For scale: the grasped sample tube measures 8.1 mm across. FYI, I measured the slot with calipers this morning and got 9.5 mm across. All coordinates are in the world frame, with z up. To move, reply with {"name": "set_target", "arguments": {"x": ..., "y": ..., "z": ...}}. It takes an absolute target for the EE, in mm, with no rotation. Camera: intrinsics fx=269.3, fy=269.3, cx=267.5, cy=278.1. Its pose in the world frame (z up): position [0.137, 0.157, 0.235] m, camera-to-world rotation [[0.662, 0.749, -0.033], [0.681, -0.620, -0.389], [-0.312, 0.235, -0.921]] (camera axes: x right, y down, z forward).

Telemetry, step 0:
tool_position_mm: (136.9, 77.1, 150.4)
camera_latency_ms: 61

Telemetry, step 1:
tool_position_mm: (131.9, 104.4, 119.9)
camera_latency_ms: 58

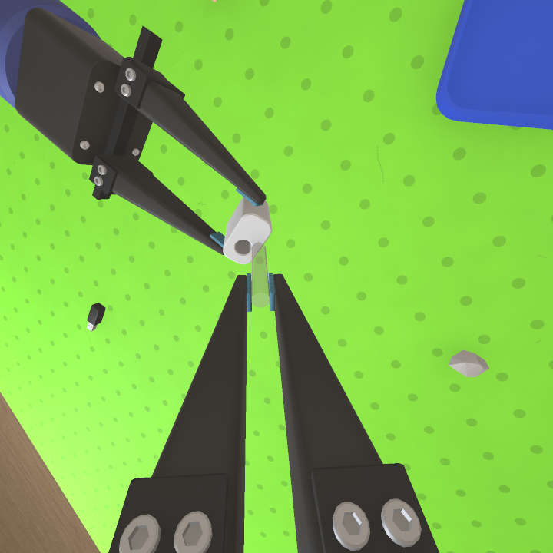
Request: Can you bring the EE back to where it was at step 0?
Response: {"name": "set_target", "arguments": {"x": 136.9, "y": 77.1, "z": 150.4}}

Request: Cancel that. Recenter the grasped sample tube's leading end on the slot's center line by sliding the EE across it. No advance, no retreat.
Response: {"name": "set_target", "arguments": {"x": 126.3, "y": 98.6, "z": 123.0}}
